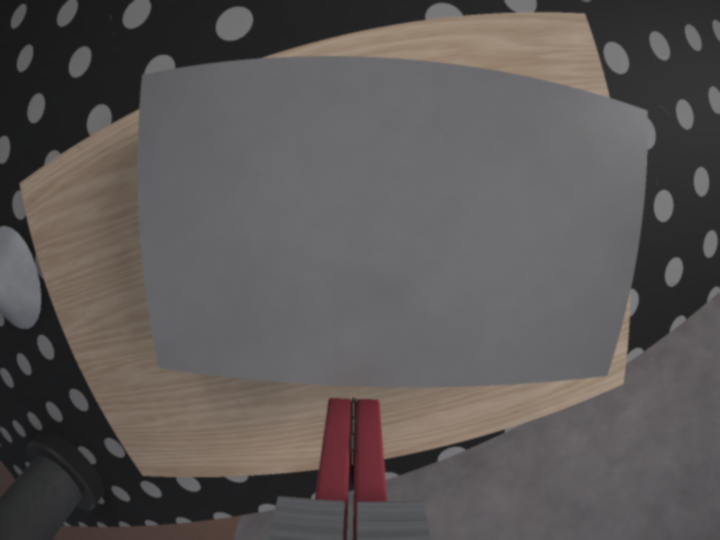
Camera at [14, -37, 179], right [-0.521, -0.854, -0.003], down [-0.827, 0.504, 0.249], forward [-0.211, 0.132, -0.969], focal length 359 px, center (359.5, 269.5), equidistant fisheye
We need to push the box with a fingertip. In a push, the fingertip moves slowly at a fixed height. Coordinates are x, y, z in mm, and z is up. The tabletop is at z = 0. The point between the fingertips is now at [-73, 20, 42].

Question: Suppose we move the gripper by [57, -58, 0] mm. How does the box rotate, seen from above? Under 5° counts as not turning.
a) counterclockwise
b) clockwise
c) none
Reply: c
